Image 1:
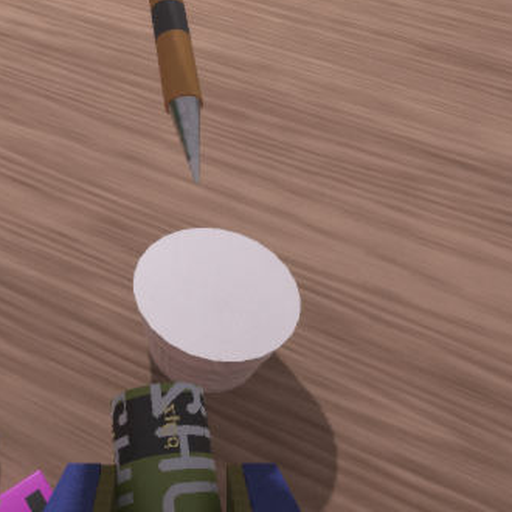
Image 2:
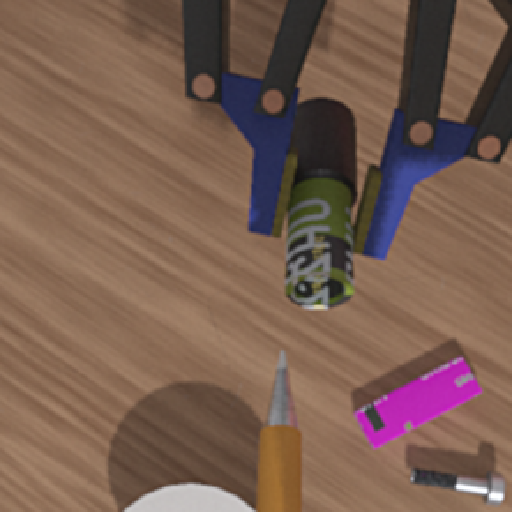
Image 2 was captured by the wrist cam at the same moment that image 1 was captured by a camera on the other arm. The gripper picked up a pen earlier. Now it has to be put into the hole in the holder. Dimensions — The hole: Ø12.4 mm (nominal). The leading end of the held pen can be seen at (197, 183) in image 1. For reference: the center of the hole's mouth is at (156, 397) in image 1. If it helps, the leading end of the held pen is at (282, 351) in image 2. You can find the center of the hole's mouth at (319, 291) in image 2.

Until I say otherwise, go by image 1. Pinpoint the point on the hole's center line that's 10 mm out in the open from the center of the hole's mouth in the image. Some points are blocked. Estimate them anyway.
(150, 341)
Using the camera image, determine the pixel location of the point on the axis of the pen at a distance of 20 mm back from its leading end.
(182, 93)
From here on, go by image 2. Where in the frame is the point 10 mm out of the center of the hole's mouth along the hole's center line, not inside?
(319, 328)
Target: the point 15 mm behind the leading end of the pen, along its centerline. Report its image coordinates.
(281, 424)
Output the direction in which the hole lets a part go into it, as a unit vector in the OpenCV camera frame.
[0.04, -0.91, 0.42]
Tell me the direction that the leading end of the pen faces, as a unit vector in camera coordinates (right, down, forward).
[0.03, -0.86, 0.50]
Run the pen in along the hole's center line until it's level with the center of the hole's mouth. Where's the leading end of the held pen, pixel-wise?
(286, 226)
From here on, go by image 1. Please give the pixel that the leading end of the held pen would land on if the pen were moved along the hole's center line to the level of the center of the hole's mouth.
(228, 343)
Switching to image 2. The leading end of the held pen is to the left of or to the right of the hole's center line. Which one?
left
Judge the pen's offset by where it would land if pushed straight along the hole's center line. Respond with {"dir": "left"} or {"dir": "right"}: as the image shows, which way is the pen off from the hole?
{"dir": "left"}
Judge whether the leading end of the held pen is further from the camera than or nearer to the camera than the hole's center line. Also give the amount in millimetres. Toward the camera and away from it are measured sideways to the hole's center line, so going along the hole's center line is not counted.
23.9 mm nearer
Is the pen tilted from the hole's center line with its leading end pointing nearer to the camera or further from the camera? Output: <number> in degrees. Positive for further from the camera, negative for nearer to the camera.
5.3
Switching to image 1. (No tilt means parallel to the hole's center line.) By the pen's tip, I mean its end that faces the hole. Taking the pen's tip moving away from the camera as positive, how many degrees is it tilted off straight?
5.3°
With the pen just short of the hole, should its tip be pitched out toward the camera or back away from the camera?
Out toward the camera
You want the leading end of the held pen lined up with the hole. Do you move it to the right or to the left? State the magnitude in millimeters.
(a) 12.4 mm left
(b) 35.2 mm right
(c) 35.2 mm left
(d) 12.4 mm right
a
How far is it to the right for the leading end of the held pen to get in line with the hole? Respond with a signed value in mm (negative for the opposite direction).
-12.4
